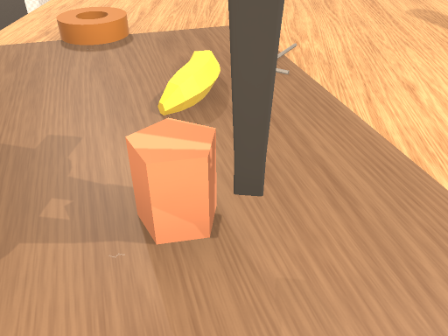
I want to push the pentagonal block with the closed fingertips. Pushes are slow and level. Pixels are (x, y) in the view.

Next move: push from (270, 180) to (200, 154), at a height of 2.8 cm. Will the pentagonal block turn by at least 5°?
Yes.

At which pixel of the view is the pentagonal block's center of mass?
(176, 181)

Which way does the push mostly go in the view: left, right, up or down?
left
